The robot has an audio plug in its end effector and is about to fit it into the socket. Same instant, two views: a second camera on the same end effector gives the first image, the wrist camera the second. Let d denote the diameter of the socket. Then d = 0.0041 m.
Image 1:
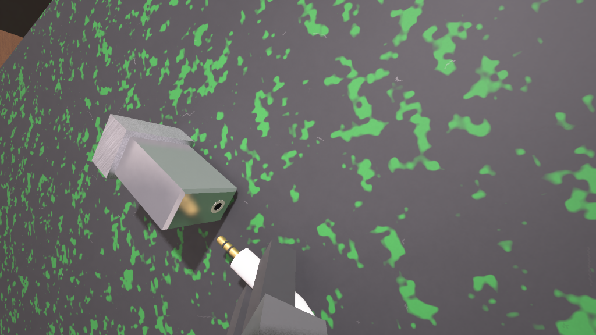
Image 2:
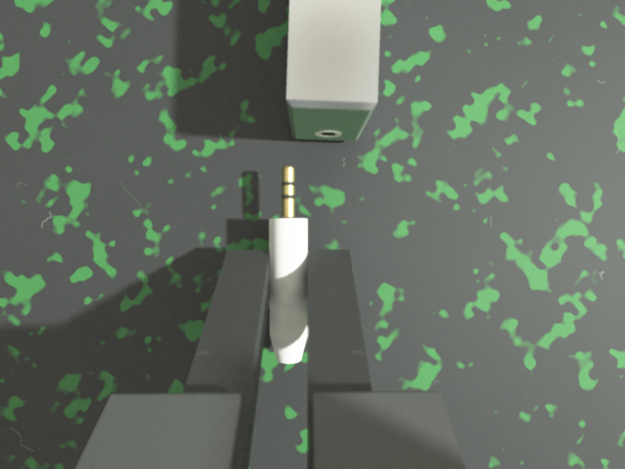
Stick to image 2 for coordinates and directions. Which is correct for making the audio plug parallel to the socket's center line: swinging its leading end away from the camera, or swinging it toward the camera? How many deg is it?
Away, 1 deg
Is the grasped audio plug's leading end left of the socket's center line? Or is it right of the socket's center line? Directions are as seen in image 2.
Left
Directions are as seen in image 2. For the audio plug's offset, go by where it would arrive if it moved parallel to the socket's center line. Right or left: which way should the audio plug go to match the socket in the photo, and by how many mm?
Right, 10.5 mm
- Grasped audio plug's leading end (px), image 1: x=218, y=238
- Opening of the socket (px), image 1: x=217, y=206
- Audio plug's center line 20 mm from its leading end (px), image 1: x=249, y=267
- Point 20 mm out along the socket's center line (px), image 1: x=246, y=234
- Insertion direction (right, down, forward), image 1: [-0.74, -0.54, 0.41]
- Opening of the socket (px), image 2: x=328, y=134
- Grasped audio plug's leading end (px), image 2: x=288, y=166
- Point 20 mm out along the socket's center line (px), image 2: x=325, y=208
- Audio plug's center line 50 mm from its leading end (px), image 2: x=288, y=351
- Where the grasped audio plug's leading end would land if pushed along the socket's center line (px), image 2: x=289, y=131
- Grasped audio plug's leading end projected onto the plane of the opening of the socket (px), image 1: x=206, y=225
